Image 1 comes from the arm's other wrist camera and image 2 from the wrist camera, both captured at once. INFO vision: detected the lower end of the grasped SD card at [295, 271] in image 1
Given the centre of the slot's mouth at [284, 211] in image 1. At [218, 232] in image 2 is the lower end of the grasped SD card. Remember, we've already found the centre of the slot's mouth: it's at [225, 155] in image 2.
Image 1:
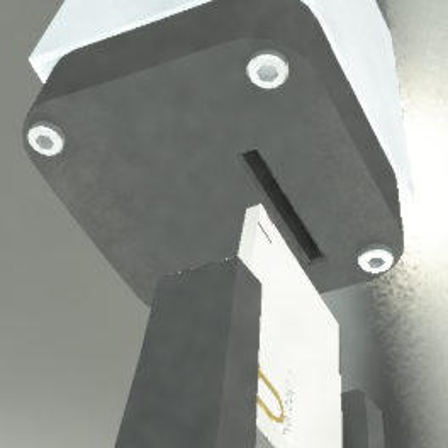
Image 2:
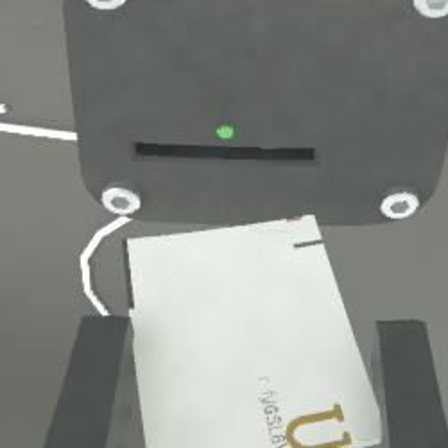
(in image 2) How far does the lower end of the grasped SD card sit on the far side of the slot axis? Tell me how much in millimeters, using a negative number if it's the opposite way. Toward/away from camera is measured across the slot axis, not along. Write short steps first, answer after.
Image 2: leading end at [218, 232], slot at [225, 155]
Image 1: leading end at [295, 271], slot at [284, 211]
Let g be the gap along the axis, d the offset away from image 2's camera, and s the offset to the right in image 2
s ≈ -0.6 mm
In image 2 it looks 10.0 mm out along the axis: 0.68 g + 0.73 d = 10.0
In image 1 it looks 8.4 mm out along the axis: 0.69 g - 0.32 d - 0.65 s = 8.4
Solving: g = 12.5 mm, d = 2.0 mm
So: +2.0
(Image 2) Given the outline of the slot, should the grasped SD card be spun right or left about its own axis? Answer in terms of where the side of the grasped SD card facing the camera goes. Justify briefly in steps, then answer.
Across its leading end, its midline runs from [122, 243] to [313, 218]
Matched to the slot, that would run from [122, 240] to [312, 221]
So it's rolled about 3° left
So: right
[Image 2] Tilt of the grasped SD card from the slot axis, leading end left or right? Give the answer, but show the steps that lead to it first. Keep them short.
Leading end at [218, 232]
20 mm back along its center line: [248, 368]
If it were straight, that would be at [215, 363]
The difference has a component of 33.5 px right
At about 9.36 px/mm, that's 33.5 / 9.36 = 3.6 mm
Its tail end leans asin(3.6 / 20) = 10° that way, so its leading end points left
So: left
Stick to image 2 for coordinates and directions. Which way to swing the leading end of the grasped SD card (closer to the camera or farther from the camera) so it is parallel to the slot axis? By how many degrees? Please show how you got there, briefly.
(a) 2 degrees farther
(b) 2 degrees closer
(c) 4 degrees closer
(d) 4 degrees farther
If it were straight, the grasped SD card would be seen about 49° from end-on
It's seen about 53° from end-on
Its tail end leans 53 - 49 = 4° farther from the camera, so its leading end points closer to the camera
So: d
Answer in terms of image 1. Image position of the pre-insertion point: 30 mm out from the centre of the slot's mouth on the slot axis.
[274, 373]
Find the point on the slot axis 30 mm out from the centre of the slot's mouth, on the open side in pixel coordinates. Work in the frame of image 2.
[220, 336]
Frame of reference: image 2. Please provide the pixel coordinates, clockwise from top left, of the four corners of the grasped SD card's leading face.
[121, 238], [313, 213], [312, 223], [123, 248]
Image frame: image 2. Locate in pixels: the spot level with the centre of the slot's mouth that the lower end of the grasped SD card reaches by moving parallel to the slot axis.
[220, 165]
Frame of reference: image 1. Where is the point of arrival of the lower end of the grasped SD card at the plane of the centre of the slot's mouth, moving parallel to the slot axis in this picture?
[298, 210]
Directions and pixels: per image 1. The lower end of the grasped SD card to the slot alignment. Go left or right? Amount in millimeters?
2.0 mm left
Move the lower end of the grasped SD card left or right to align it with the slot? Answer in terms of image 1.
left
